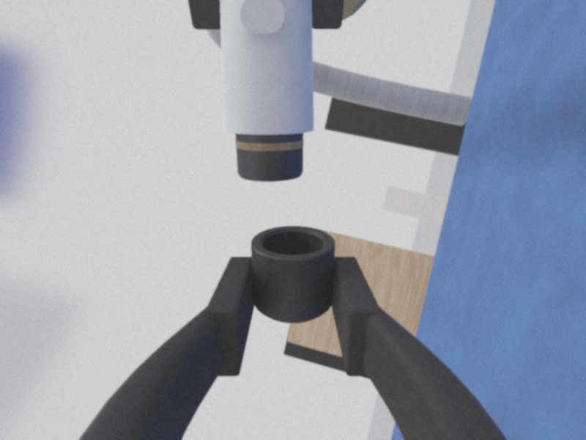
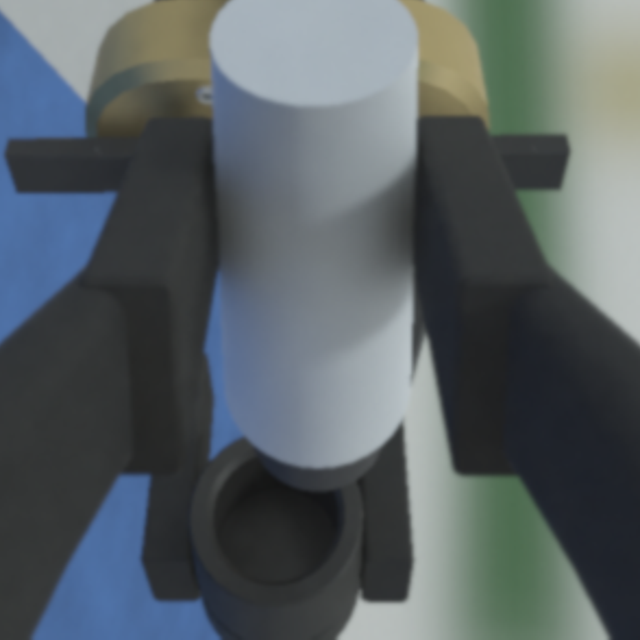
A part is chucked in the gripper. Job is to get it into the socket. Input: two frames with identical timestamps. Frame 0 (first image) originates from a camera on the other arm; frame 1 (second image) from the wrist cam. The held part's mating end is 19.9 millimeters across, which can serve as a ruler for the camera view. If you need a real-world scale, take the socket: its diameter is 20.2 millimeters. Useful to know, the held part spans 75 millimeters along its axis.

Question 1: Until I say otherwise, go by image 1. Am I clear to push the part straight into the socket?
No. Shift the part 7 mm right and 1 mm farther from the camera. Then push it straight in.
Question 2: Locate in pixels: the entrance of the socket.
(292, 240)
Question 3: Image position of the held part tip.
(270, 174)
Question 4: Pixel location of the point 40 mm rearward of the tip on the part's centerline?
(266, 25)
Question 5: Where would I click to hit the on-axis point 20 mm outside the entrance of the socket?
(292, 181)
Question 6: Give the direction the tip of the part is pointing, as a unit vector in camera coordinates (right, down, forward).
[0.00, 0.94, 0.34]
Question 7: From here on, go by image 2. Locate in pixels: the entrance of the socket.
(275, 510)
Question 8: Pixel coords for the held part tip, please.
(317, 426)
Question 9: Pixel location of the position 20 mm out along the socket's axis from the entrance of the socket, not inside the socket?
(271, 445)
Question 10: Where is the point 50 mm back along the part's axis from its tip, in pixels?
(315, 197)
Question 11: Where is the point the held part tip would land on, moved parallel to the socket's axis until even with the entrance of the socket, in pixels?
(318, 501)
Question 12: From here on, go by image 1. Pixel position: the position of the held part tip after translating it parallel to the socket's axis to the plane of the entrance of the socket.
(272, 242)
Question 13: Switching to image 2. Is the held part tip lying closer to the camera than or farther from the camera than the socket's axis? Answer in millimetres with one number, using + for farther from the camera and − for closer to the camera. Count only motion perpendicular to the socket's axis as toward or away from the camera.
1
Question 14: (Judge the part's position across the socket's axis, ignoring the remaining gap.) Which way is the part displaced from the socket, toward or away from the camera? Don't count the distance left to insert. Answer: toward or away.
away
